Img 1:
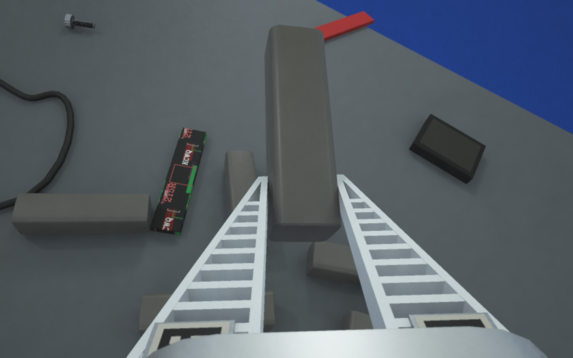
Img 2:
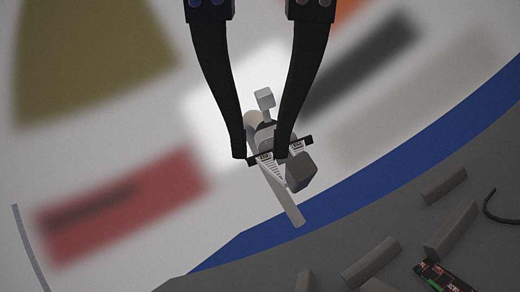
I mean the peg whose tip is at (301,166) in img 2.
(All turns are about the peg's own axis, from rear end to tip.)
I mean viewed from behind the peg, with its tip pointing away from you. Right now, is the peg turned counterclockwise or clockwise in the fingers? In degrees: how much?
10 degrees clockwise
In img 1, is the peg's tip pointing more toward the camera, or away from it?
away
